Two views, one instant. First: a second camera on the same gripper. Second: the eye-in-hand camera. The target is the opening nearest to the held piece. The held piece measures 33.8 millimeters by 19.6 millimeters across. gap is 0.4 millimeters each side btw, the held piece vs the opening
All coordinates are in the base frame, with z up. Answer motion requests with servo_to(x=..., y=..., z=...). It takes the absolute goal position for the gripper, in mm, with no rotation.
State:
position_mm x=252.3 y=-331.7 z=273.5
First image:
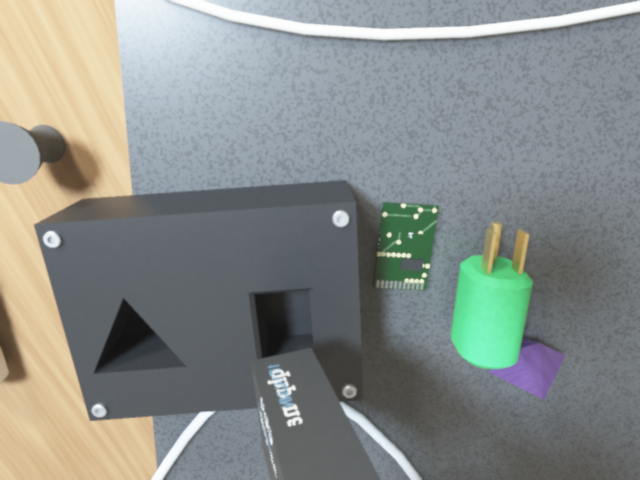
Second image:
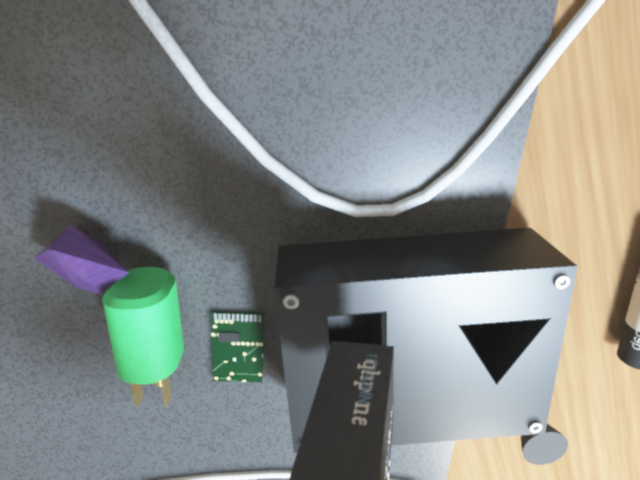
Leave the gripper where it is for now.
servo_to(x=252.3, y=-331.7, z=273.5)
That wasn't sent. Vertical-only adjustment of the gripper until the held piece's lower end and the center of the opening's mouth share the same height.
servo_to(x=252.3, y=-331.7, z=247.8)
